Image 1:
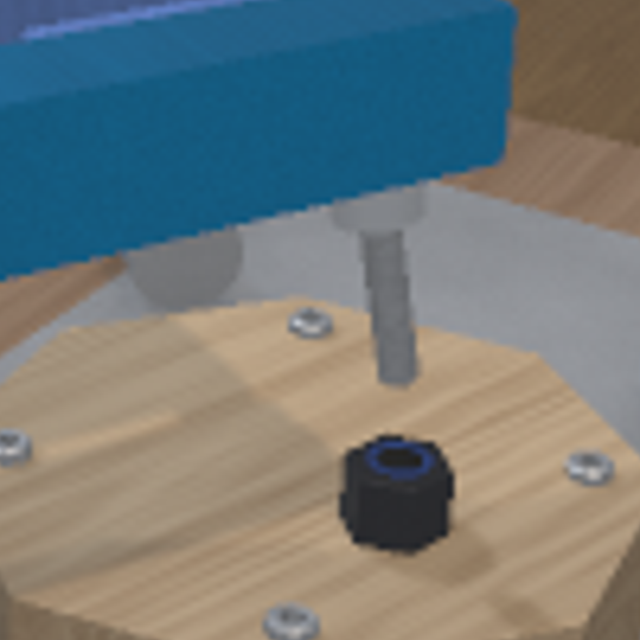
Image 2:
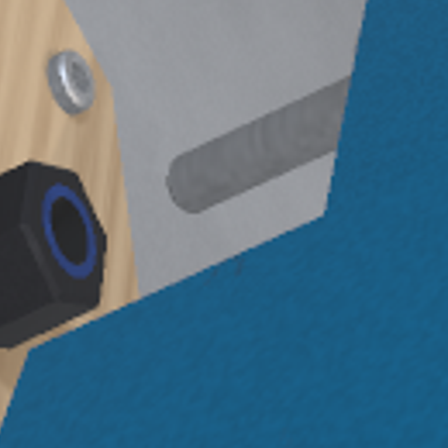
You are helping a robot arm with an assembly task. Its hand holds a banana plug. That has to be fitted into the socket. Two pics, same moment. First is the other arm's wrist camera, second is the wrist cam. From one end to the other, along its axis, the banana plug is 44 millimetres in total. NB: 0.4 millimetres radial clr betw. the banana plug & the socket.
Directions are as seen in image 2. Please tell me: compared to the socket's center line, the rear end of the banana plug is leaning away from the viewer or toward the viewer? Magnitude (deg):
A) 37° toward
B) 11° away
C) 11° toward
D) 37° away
C

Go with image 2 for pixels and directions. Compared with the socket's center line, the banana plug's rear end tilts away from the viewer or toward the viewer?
Toward

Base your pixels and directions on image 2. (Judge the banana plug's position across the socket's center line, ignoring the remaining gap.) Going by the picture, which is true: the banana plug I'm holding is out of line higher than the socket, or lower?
lower

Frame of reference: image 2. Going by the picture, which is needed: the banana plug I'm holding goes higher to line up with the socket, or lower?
higher

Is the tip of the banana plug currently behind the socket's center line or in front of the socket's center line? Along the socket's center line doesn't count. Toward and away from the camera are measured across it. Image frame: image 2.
In front

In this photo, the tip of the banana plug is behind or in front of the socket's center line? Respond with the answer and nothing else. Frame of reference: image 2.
In front
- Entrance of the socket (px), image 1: (399, 459)
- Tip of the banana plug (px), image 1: (399, 380)
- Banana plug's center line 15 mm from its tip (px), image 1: (382, 241)
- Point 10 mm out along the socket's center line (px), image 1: (407, 368)
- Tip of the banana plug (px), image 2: (180, 187)
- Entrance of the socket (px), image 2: (69, 231)
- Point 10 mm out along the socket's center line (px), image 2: (194, 170)
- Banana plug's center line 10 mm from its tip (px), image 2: (297, 133)
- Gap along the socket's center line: 9 mm
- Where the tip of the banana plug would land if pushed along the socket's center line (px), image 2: (67, 242)
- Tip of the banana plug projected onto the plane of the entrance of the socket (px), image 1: (392, 462)

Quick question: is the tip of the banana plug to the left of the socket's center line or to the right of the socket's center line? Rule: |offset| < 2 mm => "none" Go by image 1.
none

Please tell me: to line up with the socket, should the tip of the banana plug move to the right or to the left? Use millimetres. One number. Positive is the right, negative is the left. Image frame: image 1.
+1

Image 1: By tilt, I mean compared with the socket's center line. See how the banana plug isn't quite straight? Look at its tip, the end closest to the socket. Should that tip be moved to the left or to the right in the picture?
Left
